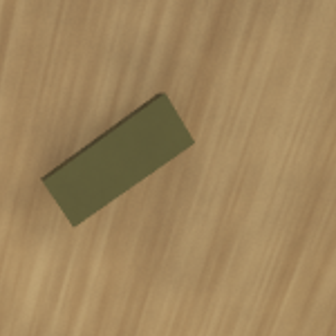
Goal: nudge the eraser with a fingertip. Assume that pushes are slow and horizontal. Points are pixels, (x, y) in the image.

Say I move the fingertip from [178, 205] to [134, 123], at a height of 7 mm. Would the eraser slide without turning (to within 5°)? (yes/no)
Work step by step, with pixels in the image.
In the image, it goes mostly up.
The center of mass is at [115, 161].
The push's line passes right of the center of mass.
Pushing up, right of the center of mass, turns it counterclockwise.
Answer: no
